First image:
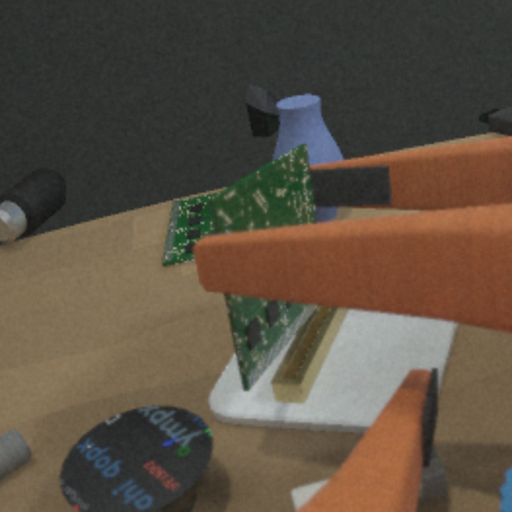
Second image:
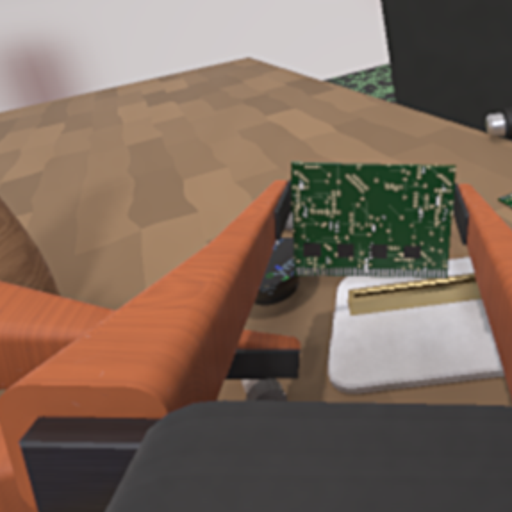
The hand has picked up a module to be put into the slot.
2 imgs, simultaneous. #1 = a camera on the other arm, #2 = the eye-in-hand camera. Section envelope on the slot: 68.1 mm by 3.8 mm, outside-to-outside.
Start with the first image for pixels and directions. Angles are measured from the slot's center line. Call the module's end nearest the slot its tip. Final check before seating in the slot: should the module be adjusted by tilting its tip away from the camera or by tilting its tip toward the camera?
It should be adjusted by tilting its tip 10° away from the camera.
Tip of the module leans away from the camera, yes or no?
No
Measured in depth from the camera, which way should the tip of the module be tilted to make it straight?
Away from the camera
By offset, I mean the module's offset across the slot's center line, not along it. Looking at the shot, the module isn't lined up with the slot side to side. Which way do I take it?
Right
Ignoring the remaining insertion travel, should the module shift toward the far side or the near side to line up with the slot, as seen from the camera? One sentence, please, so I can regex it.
It should shift toward the far side.
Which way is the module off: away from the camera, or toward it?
toward
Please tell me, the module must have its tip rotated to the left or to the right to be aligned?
To the right.
